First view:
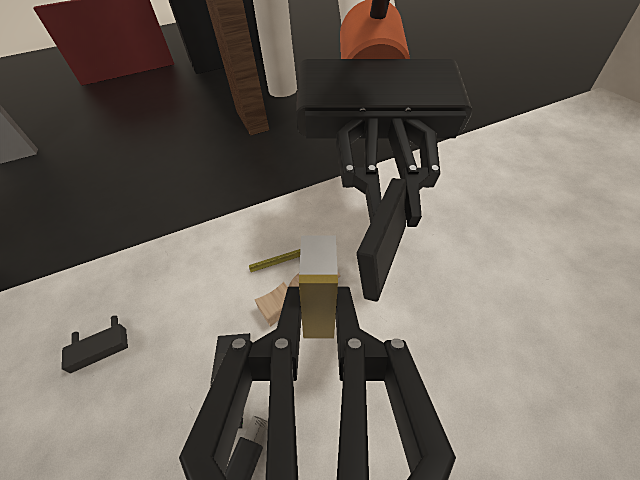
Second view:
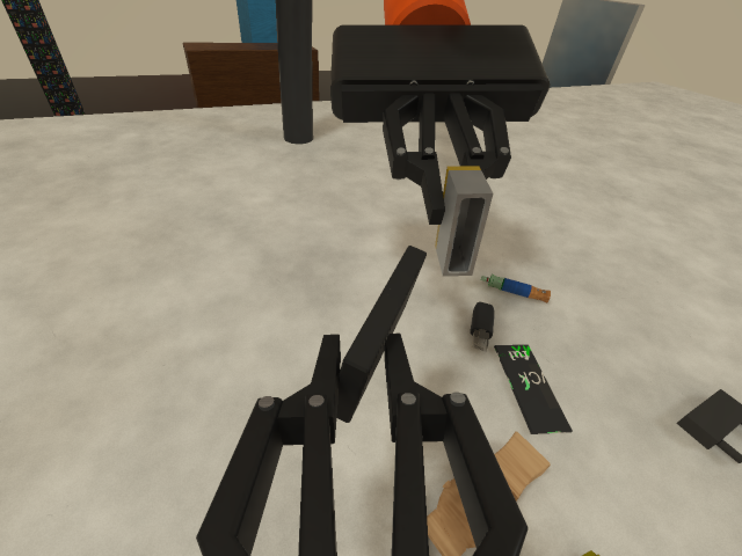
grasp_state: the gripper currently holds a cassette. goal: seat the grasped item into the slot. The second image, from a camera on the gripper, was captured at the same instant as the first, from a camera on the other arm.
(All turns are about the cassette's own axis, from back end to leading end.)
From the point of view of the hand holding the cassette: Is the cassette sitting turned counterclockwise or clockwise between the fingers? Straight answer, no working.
clockwise

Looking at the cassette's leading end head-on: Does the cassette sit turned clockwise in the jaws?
no
